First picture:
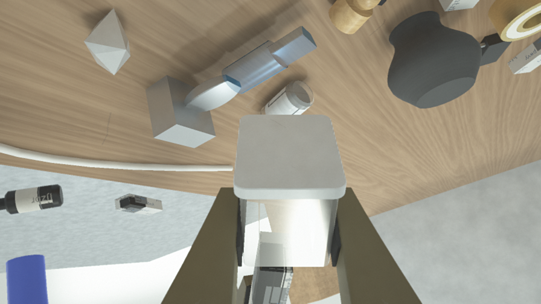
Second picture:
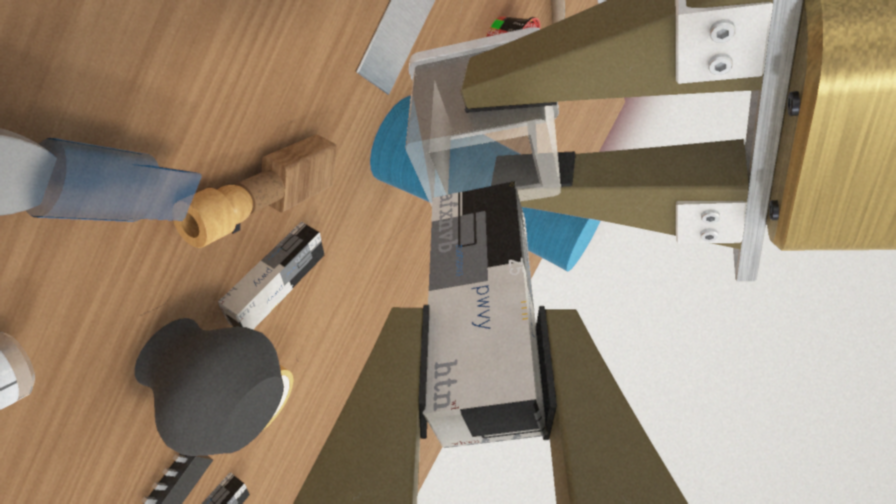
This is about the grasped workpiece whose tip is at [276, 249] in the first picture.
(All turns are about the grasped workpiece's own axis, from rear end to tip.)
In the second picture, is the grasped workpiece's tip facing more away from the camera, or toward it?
away
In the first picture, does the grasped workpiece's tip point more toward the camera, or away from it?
toward
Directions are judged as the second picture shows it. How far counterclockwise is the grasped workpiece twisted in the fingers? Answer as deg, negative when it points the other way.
15
